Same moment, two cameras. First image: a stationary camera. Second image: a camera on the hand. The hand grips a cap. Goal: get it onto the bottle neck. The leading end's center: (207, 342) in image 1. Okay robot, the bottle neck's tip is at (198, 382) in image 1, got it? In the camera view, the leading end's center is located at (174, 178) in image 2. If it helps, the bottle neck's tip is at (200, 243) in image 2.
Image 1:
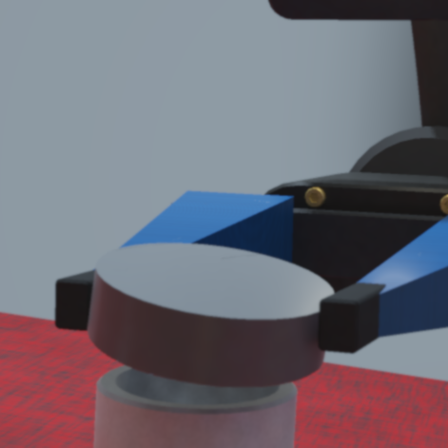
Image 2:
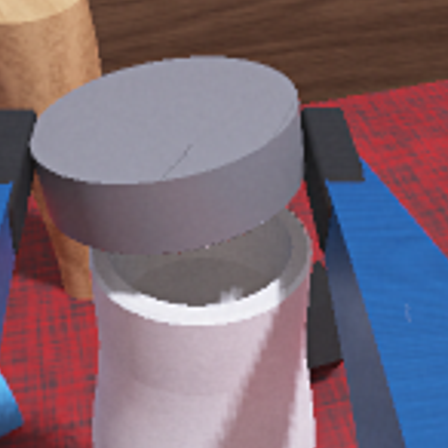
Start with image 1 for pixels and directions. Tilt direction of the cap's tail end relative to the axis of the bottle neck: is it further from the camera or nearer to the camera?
Nearer
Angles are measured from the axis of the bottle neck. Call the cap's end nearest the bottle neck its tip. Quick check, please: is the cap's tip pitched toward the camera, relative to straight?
No
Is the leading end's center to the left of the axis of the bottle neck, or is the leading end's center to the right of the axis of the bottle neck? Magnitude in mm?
Right, 1.2 mm
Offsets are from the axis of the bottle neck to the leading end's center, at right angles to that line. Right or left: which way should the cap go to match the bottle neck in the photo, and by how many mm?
Left, 1.2 mm
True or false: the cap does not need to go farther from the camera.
False
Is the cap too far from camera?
No
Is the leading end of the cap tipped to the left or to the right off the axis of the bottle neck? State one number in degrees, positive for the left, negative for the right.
5
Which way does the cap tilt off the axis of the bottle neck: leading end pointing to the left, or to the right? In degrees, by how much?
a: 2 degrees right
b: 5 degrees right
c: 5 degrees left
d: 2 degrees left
c
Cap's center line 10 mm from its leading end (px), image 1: (215, 286)
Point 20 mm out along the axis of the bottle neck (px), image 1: (204, 268)
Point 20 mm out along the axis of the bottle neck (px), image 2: (197, 130)
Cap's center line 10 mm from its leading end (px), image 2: (163, 120)
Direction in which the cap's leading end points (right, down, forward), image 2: [0.18, 0.85, 0.49]
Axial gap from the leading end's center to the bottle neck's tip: 8.5 mm
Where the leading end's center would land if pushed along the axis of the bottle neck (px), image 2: (176, 222)
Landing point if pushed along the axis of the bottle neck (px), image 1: (204, 391)
